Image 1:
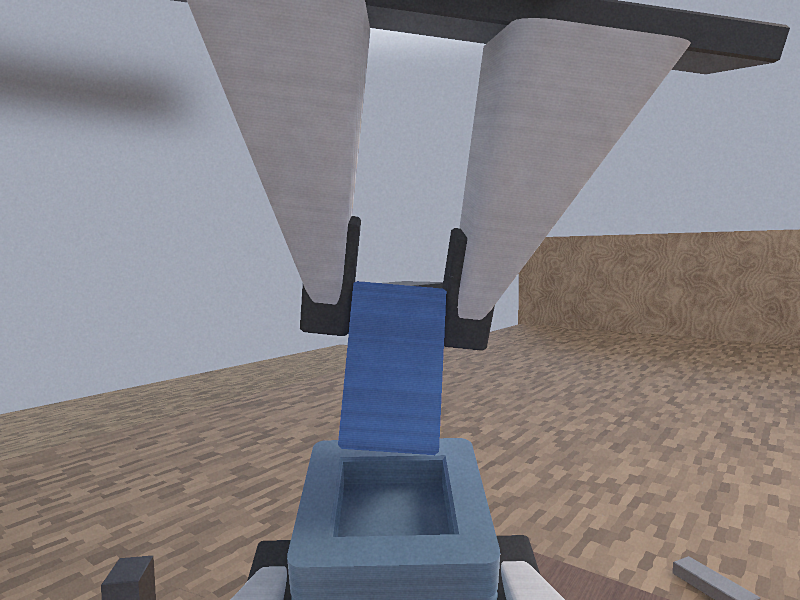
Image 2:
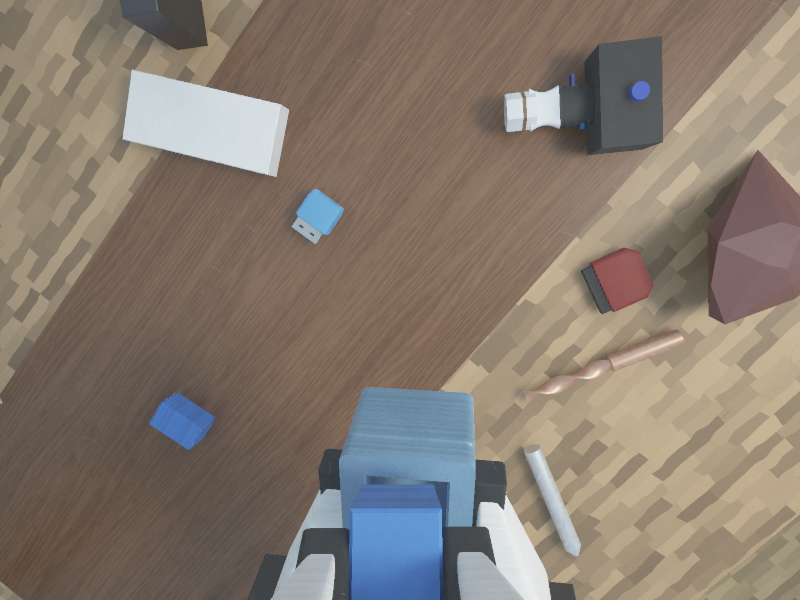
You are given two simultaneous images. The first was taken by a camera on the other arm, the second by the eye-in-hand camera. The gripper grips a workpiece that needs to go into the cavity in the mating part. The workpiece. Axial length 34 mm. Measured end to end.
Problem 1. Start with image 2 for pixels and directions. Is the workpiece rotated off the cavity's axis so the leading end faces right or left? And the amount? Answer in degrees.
left, 1°

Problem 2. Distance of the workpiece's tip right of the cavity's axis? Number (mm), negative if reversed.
-1.8

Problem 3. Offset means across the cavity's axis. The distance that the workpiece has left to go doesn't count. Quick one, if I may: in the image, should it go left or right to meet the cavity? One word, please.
right

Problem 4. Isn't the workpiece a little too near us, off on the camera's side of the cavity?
Yes

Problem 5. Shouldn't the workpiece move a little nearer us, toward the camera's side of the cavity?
No

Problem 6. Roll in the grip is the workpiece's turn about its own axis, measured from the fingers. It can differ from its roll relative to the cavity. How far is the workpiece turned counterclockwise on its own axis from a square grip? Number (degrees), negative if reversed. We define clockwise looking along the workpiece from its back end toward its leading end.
0

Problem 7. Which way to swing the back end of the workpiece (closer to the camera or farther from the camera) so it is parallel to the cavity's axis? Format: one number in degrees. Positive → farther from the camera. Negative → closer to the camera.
34

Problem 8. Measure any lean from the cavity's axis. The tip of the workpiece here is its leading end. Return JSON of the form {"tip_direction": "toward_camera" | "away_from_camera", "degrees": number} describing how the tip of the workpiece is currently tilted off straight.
{"tip_direction": "away_from_camera", "degrees": 34}

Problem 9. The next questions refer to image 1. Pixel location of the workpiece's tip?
[385, 451]

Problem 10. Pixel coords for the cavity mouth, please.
[393, 491]

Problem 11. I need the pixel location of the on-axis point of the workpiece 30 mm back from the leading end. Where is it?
[395, 312]

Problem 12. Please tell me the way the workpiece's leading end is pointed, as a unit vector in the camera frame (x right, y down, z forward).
[-0.07, 0.96, -0.27]

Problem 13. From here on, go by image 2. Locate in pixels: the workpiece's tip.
[398, 521]

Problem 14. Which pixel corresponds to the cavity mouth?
[406, 512]

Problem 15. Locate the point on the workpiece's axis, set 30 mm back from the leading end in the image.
[396, 553]

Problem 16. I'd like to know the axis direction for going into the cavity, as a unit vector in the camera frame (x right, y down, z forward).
[0.11, -0.38, 0.92]

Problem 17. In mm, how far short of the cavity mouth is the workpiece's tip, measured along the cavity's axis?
7.3 mm

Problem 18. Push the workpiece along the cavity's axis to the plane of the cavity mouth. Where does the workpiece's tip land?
[401, 501]

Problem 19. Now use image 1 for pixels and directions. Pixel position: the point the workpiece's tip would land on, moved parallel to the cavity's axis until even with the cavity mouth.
[386, 480]

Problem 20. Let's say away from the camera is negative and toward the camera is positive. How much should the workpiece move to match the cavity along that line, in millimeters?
+3.7 mm

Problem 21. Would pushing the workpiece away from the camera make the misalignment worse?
Yes
